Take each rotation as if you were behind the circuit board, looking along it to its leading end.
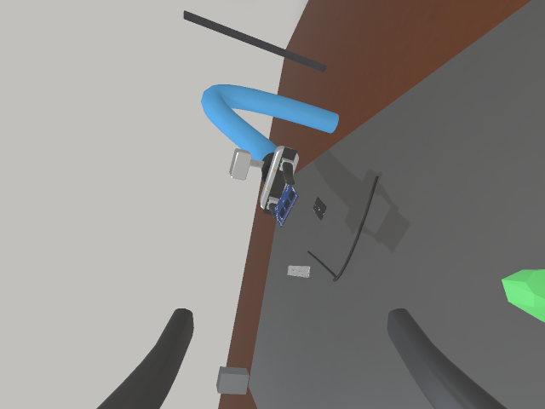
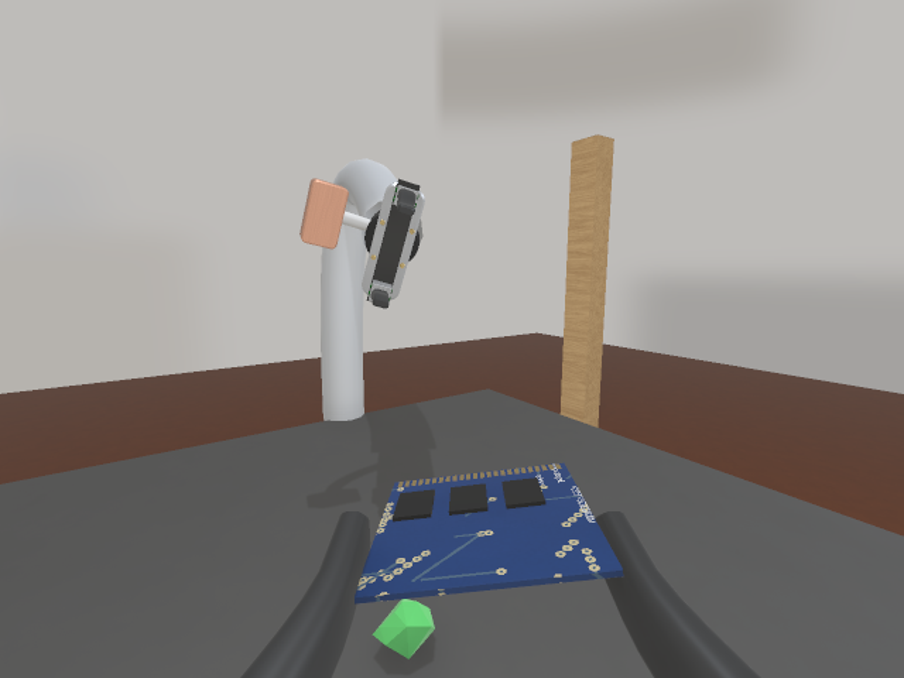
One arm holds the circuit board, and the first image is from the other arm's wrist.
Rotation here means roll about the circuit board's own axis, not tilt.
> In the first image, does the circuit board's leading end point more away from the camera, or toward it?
toward

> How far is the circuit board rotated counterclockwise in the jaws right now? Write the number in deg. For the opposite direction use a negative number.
+8
